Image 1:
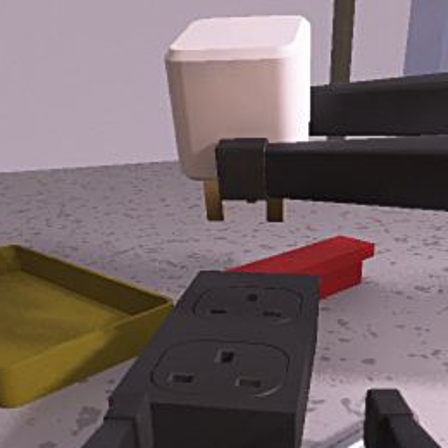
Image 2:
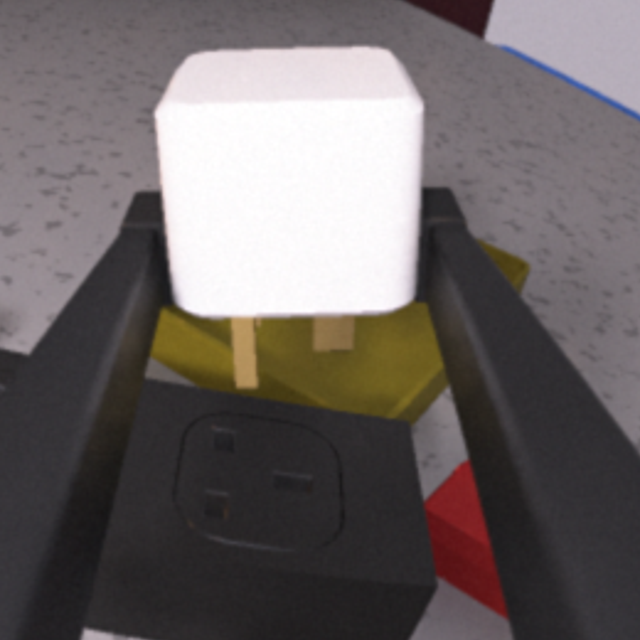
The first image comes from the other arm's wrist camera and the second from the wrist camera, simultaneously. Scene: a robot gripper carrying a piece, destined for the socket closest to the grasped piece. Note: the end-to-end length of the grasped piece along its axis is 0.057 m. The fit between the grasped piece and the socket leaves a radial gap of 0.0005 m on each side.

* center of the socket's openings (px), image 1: (248, 303)
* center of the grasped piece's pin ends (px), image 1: (250, 207)
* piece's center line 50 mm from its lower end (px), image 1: (241, 57)
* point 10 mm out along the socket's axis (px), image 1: (248, 280)
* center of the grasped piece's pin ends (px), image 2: (296, 347)
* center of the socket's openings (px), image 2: (261, 477)
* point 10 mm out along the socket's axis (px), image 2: (269, 445)
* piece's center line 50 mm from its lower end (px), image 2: (290, 110)
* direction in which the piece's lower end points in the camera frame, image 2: [0.04, 0.91, 0.42]
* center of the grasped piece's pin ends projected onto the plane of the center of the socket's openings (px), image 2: (261, 480)
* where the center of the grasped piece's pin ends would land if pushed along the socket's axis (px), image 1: (251, 303)
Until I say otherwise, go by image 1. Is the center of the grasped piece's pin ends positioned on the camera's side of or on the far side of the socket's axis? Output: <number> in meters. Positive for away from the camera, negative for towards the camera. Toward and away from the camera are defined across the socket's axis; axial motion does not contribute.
0.0000
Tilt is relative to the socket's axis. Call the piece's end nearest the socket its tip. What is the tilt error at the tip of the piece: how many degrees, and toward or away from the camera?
13° away from the camera
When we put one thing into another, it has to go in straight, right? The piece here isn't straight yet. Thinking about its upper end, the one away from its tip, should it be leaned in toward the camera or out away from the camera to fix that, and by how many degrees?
Out away from the camera, 13 degrees.
